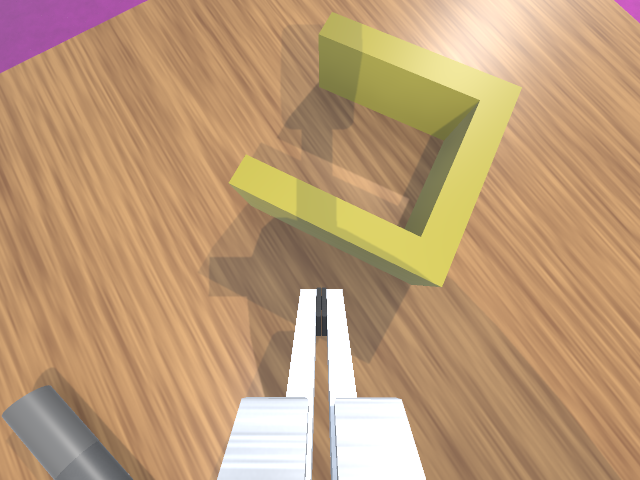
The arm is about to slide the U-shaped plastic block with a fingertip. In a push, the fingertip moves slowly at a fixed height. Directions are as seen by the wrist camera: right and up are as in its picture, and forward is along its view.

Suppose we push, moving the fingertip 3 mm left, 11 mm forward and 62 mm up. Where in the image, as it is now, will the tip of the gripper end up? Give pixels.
(316, 180)

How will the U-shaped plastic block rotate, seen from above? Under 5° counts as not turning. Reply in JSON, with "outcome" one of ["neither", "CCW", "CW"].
{"outcome": "CW"}

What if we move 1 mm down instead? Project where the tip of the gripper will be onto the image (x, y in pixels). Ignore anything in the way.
(321, 298)
